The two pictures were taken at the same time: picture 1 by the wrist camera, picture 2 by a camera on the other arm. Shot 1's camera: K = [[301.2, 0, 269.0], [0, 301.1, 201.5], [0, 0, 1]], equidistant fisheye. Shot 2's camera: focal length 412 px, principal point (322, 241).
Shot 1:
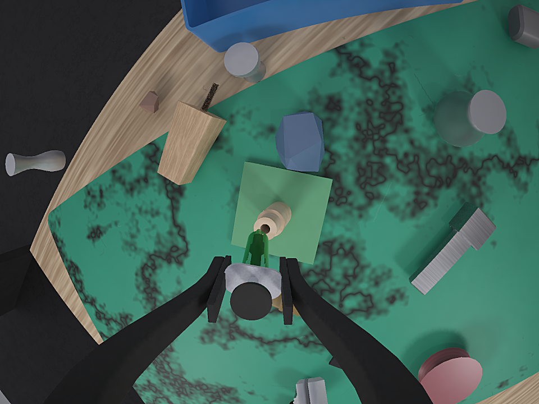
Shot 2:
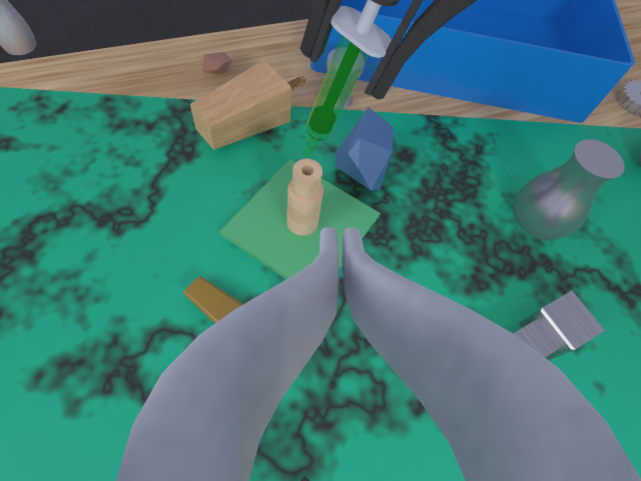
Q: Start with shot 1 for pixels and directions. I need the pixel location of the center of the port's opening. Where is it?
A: (265, 229)
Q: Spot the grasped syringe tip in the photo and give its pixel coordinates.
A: (259, 232)
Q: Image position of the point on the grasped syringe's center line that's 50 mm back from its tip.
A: (255, 264)
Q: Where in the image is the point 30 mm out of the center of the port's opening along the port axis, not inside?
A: (251, 243)
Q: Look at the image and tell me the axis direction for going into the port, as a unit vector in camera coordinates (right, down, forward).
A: [0.21, -0.16, 0.96]
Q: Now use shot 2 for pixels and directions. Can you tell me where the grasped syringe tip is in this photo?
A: (307, 153)
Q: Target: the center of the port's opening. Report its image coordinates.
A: (307, 170)
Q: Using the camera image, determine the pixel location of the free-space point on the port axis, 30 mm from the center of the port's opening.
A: (312, 124)
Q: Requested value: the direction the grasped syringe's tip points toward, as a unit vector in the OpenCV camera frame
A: [-0.29, 0.39, 0.88]
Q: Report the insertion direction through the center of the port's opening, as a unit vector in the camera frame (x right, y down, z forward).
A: [-0.09, 0.49, 0.87]
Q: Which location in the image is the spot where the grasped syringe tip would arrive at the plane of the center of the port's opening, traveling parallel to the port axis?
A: (306, 168)
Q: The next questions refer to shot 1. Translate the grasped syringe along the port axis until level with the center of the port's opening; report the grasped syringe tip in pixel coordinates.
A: (263, 227)
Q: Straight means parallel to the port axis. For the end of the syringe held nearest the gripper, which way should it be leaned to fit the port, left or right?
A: left
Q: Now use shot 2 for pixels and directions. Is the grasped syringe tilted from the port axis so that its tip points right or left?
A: left
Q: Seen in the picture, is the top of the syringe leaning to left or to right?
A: right
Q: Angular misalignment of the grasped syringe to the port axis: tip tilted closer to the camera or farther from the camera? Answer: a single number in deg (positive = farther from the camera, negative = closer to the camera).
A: 5
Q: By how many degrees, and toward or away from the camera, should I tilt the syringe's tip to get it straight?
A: 5 degrees, toward the camera.
